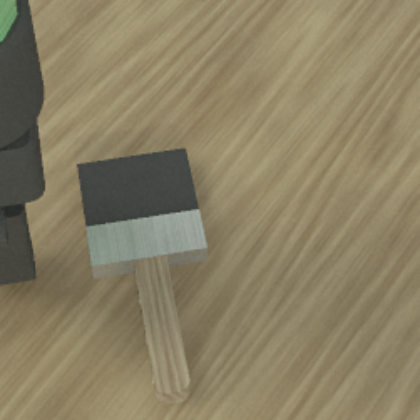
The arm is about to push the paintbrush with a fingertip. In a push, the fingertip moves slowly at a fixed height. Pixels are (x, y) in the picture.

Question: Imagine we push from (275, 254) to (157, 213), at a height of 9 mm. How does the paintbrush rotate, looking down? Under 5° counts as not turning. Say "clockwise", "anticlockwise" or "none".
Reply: anticlockwise
